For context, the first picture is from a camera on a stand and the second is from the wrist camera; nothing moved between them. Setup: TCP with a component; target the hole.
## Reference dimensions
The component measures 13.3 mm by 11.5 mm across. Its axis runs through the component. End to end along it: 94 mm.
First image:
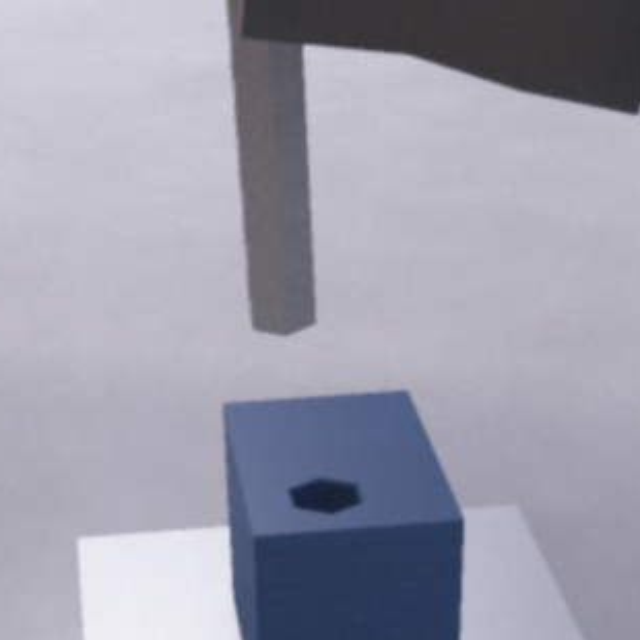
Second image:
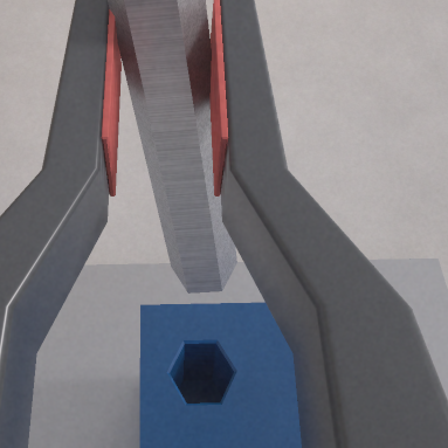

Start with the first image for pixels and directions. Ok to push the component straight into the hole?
No. Swing the component's upper end 7 deg to the far side, pivoting on its tip. Shift the component 7 mm right and 1 mm to the far side. Then slide it straight in.
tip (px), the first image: (282, 321)
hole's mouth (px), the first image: (326, 495)
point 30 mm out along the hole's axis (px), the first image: (323, 346)
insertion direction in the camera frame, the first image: [0.01, 0.81, 0.59]
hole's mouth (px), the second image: (201, 371)
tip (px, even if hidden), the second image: (204, 266)
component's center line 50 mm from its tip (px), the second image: (175, 104)
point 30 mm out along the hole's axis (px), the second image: (206, 315)
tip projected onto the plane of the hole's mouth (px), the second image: (199, 338)
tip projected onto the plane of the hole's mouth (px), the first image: (287, 499)
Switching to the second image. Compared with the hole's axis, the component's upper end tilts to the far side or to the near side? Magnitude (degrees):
far side, 2 deg
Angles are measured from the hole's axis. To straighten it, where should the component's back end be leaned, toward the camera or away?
It should be leaned toward the camera.
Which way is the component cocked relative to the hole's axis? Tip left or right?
right
